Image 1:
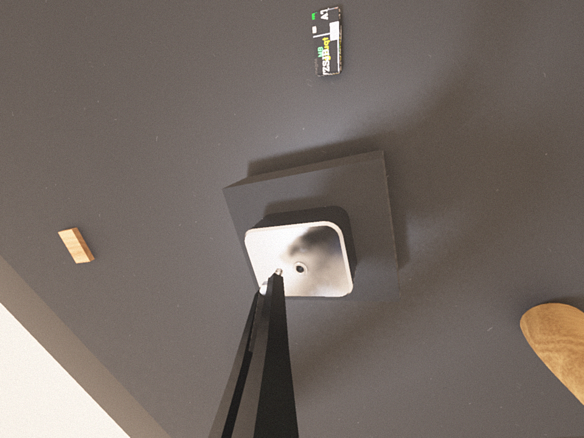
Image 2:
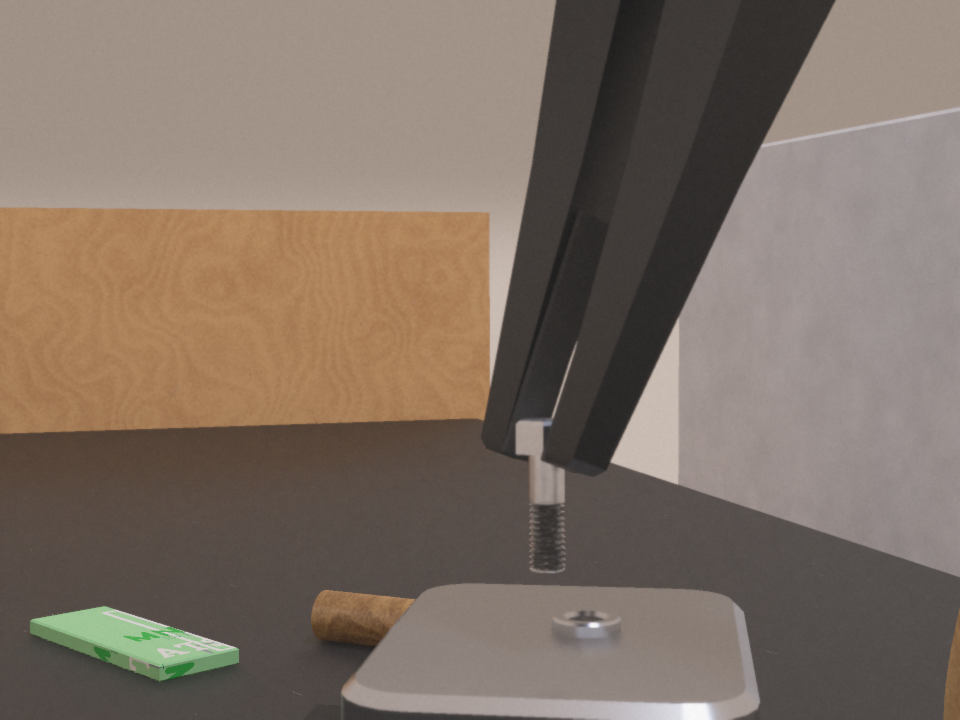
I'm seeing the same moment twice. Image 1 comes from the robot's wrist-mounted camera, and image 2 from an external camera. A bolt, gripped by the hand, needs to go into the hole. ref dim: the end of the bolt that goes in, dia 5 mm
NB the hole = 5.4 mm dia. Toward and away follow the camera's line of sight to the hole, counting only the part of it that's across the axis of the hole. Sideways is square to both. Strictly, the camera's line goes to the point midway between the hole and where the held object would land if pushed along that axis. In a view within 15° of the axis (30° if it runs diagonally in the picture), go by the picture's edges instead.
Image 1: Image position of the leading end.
[279, 271]
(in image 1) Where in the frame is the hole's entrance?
[299, 269]
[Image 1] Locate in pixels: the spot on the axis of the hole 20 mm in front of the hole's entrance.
[288, 289]
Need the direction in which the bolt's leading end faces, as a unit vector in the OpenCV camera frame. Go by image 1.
[0.30, -0.36, 0.88]
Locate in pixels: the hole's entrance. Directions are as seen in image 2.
[586, 616]
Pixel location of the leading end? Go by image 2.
[547, 570]
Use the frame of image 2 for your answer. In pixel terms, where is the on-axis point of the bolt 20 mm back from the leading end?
[546, 423]
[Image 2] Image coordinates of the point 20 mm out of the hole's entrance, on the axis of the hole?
[586, 476]
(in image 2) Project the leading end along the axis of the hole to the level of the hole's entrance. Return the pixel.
[547, 630]
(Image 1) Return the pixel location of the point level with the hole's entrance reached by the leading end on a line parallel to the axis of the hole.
[284, 263]
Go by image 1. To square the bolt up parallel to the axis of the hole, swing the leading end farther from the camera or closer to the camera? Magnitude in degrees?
Closer, 2°
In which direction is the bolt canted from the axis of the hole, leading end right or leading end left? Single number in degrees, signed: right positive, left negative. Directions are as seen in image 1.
-1
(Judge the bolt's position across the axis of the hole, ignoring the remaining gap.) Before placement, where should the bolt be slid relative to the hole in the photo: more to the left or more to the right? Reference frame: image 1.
It should be slid more to the right.
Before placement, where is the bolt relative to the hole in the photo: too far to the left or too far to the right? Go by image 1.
It's too far to the left.
